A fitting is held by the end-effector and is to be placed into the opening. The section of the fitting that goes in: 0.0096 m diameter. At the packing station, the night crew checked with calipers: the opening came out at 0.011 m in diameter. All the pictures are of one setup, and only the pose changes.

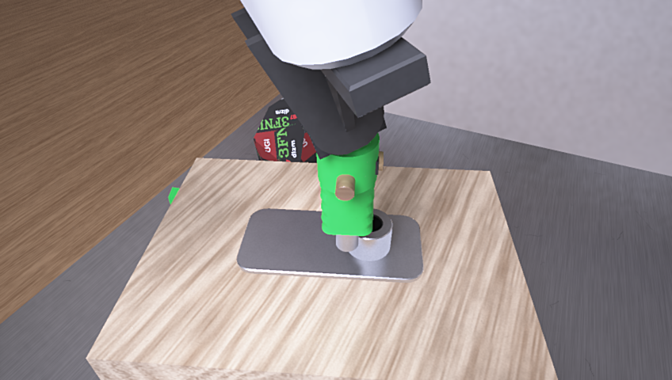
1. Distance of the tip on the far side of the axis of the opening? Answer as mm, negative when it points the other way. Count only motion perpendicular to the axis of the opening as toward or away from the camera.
-15.3
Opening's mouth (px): [369, 222]
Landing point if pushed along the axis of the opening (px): [347, 246]
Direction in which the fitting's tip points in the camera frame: [0.01, 0.73, 0.69]

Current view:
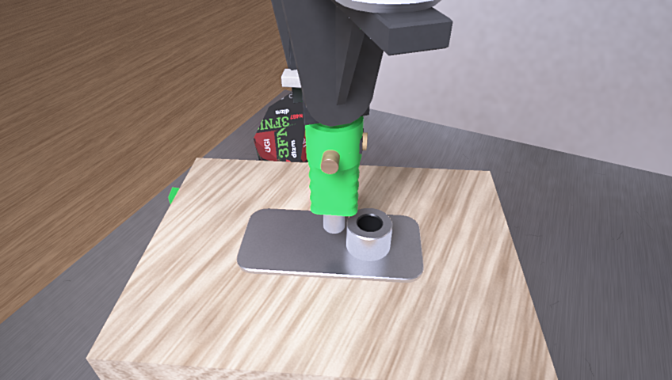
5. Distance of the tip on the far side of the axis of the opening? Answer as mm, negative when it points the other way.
-3.7
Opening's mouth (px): [369, 222]
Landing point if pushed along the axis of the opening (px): [334, 226]
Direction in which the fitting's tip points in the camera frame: [0.00, 0.77, 0.64]

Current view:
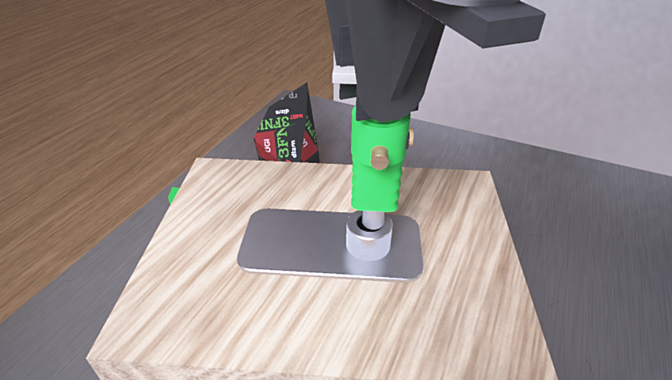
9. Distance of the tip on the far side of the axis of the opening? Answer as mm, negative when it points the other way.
-0.7
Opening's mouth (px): [369, 222]
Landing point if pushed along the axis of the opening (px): [372, 224]
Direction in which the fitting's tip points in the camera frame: [0.00, 0.77, 0.64]

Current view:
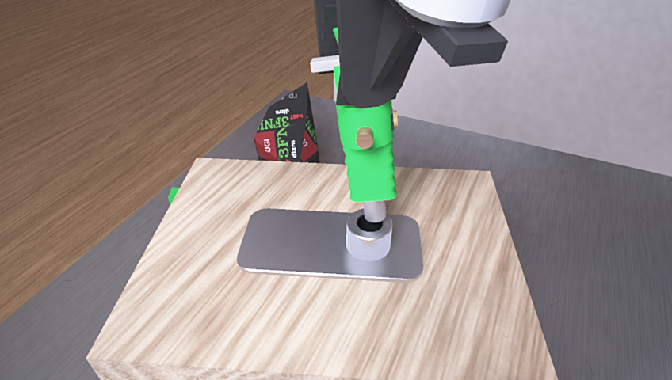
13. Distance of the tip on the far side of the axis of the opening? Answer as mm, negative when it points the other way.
1.1
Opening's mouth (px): [369, 222]
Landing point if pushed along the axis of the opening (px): [374, 221]
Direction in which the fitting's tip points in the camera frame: [0.13, 0.85, 0.51]
